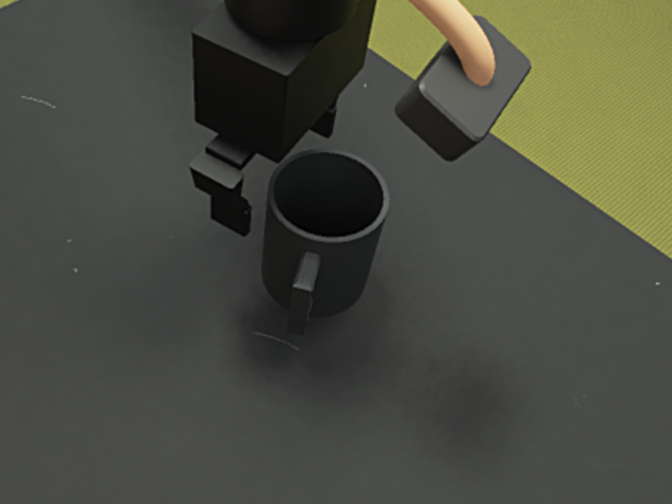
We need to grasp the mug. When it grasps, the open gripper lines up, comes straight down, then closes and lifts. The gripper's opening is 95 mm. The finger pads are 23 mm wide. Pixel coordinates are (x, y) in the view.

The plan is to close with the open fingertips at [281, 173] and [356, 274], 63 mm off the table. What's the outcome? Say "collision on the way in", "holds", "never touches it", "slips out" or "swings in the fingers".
holds
